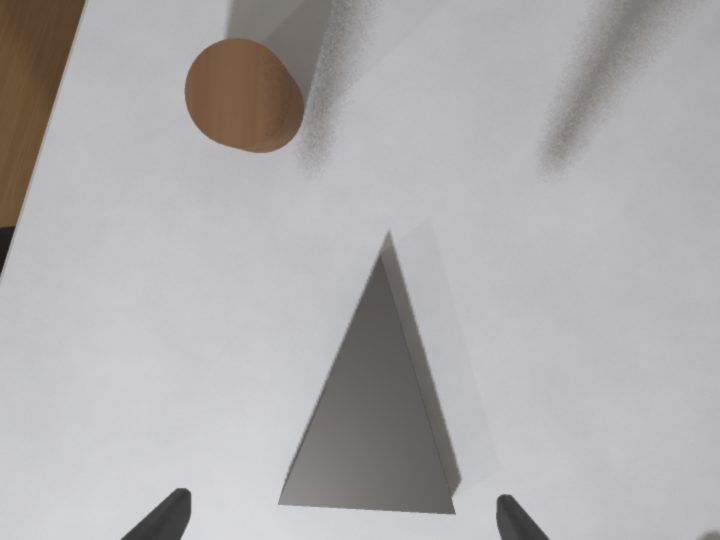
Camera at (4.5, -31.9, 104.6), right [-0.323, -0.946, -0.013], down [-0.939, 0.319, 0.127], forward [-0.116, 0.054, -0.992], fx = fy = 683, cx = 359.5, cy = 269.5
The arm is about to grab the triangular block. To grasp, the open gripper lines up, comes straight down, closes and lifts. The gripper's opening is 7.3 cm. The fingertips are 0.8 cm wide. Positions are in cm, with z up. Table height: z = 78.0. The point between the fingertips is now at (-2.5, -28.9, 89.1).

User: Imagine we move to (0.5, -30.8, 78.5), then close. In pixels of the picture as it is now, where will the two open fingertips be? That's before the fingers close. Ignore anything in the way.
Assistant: (280, 290) and (470, 293)

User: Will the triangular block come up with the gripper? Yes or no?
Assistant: Yes

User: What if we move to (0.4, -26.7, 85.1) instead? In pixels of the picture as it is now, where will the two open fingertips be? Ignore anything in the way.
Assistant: (122, 373) and (370, 378)
